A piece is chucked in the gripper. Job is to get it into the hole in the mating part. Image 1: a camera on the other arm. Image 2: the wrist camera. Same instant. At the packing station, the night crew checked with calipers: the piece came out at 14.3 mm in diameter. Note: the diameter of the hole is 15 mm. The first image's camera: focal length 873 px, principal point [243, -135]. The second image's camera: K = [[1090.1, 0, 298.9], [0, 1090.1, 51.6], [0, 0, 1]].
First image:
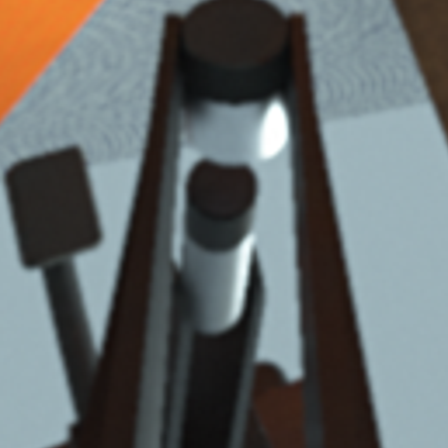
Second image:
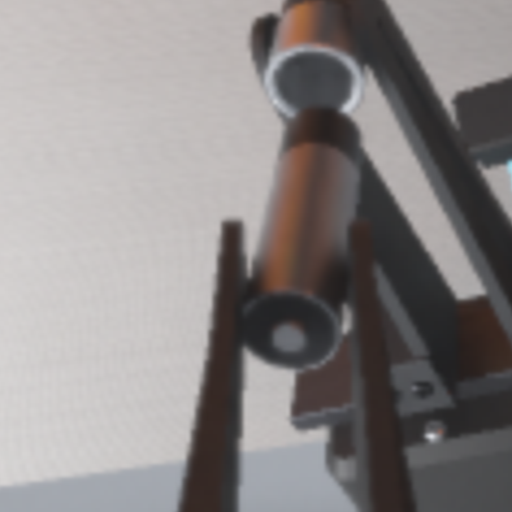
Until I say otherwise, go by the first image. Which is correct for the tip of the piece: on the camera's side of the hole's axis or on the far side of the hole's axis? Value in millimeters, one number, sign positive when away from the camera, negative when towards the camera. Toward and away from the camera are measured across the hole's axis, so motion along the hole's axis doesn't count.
-1.3
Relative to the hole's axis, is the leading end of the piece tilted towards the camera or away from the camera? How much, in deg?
Towards, 8°
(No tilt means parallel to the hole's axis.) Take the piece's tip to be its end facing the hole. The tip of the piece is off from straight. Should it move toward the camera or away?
away
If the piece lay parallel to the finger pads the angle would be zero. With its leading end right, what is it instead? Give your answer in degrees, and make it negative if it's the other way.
-6
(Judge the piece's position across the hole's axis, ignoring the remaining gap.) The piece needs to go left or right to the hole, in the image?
Right
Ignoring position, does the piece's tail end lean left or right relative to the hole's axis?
Left
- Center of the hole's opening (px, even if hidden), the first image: [235, 124]
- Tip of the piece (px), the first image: [222, 184]
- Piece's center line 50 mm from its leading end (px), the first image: [209, 301]
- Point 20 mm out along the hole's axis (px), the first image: [235, 194]
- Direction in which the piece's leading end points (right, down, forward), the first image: [0.07, -0.77, -0.64]
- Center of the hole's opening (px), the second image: [314, 86]
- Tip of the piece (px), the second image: [322, 140]
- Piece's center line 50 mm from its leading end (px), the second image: [289, 332]
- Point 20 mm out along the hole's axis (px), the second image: [303, 155]
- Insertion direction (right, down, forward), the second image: [0.11, -0.58, 0.81]
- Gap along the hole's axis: 15.4 mm
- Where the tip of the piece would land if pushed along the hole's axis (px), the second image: [330, 87]
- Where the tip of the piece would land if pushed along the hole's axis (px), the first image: [221, 129]
